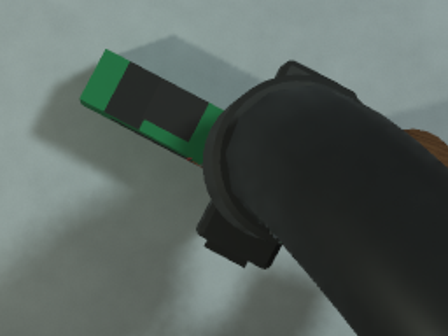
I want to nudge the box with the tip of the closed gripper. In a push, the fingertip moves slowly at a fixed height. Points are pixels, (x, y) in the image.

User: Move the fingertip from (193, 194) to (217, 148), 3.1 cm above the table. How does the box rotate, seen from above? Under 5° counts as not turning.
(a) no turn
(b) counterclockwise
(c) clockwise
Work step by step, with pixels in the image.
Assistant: In the image, it goes mostly up.
The center of mass is at (159, 112).
The push's line passes right of the center of mass.
Pushing up, right of the center of mass, turns it counterclockwise.
Answer: b
